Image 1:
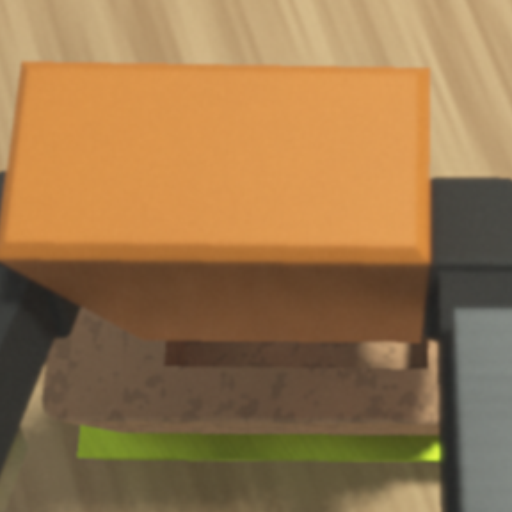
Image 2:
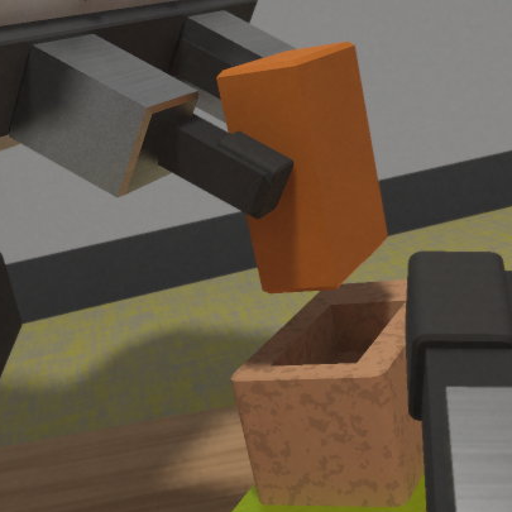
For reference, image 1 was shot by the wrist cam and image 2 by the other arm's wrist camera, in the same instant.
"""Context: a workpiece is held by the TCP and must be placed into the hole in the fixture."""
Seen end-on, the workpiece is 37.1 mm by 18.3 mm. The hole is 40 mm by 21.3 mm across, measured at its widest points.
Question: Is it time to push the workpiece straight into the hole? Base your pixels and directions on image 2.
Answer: Yes. It's lined up and straight, so push it straight in.
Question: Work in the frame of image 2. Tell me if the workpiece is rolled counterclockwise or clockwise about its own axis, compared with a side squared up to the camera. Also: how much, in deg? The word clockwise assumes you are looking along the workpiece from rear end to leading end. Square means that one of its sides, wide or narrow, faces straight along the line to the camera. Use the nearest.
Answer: Clockwise, 23°
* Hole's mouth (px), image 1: (299, 298)
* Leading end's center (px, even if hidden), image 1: (285, 276)
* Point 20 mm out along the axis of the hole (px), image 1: (283, 269)
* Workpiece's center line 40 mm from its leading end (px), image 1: (236, 189)
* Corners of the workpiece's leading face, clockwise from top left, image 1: (164, 219), (412, 222), (411, 335), (154, 332)
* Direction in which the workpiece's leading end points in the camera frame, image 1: [-0.02, 0.27, 0.96]
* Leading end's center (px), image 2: (329, 267)
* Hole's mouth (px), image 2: (342, 331)
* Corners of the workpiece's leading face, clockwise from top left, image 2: (270, 293), (324, 247), (382, 243), (336, 289)
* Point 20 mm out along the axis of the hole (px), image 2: (327, 252)
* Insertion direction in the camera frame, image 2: [0.16, 0.94, 0.30]
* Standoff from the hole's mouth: 16 mm
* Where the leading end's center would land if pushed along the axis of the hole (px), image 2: (341, 331)
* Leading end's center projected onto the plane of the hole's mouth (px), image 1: (298, 299)
